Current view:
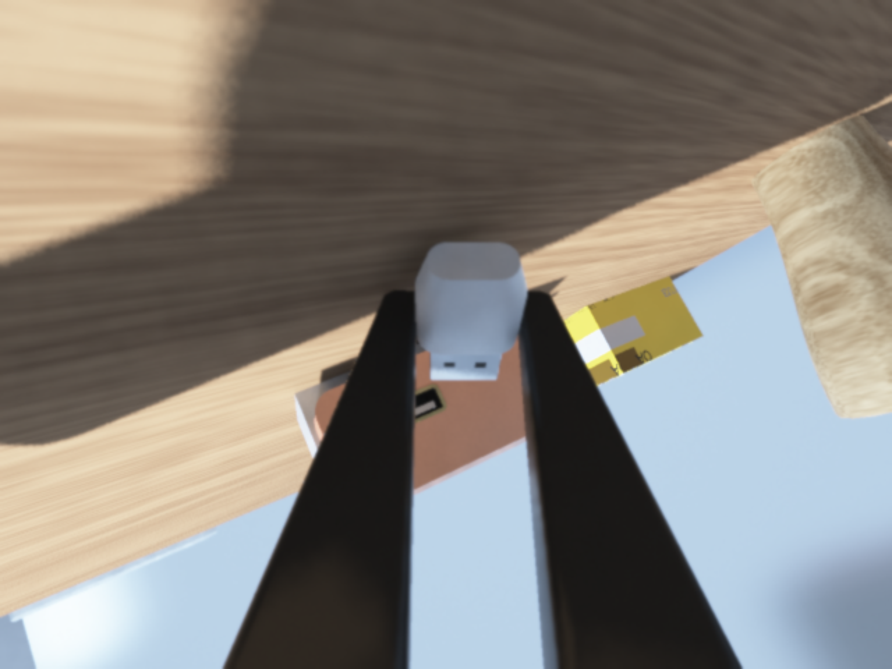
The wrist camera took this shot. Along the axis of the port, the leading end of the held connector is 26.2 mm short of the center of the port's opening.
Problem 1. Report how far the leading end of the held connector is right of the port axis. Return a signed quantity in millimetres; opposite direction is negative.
5
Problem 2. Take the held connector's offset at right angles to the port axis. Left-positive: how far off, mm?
-5 mm
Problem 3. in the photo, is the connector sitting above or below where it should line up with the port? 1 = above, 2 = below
1
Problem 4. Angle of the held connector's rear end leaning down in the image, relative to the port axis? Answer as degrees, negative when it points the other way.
-14
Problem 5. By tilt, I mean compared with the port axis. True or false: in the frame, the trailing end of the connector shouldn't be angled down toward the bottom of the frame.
False
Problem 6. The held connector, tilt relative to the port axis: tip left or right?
right
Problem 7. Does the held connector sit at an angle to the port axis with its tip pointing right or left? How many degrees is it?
right, 11 degrees
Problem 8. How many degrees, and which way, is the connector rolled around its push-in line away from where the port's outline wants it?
27° clockwise.
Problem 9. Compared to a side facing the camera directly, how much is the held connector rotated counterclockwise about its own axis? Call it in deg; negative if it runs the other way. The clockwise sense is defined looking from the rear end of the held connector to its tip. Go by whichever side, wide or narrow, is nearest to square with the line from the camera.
6
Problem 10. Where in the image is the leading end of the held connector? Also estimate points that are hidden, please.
(463, 369)
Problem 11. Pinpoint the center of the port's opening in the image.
(414, 407)
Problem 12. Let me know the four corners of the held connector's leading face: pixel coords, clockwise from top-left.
(430, 358), (495, 358), (497, 380), (429, 380)
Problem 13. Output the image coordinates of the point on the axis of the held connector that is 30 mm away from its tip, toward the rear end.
(473, 265)
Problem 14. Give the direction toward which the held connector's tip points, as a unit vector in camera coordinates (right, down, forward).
[0.00, 0.53, 0.85]
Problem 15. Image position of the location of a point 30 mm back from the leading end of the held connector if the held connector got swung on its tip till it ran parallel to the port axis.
(517, 314)
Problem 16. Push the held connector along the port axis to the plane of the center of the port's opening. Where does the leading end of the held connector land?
(434, 397)
